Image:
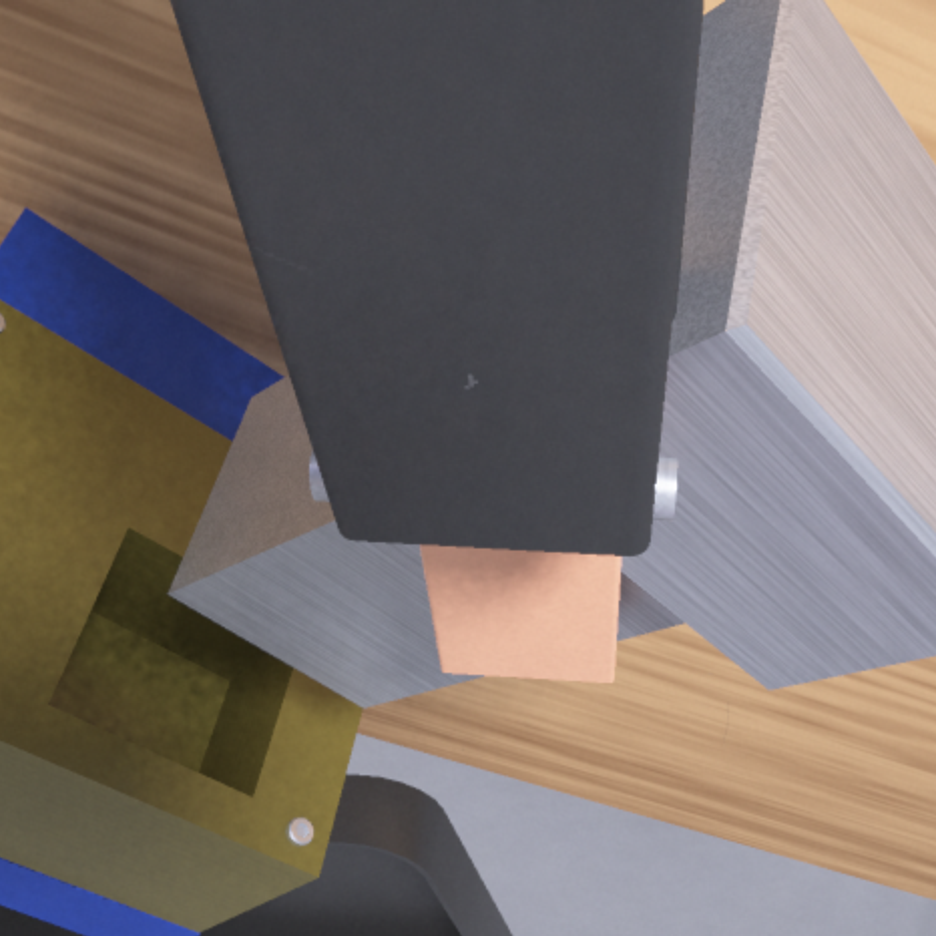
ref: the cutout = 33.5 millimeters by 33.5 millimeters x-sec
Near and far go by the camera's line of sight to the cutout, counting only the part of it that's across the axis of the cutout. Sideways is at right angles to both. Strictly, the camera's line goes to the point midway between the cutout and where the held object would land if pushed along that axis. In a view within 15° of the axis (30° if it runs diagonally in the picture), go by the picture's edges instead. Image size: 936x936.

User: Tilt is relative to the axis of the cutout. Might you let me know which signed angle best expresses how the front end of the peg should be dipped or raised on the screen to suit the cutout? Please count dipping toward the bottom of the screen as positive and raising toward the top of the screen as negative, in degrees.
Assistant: +10°
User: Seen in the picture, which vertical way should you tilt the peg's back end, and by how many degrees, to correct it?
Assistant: Up, 10°
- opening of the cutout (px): (190, 660)
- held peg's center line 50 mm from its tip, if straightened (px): (529, 373)
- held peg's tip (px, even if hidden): (304, 555)
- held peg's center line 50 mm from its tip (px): (561, 447)
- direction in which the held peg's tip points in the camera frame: [-0.73, 0.22, 0.65]
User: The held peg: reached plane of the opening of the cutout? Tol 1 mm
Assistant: no
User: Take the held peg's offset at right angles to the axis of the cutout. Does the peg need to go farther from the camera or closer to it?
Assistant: Closer to the camera, by 3.7 mm.
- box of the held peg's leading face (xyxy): [173, 409, 411, 700]
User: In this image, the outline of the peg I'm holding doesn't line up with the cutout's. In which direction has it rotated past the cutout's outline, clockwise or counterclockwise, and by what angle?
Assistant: Counterclockwise, 2°.
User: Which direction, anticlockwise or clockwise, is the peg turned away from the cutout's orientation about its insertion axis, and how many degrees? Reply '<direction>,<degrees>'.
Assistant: anticlockwise,2
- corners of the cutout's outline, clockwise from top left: (128, 527), (307, 624), (253, 797), (48, 704)
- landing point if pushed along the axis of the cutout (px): (198, 640)
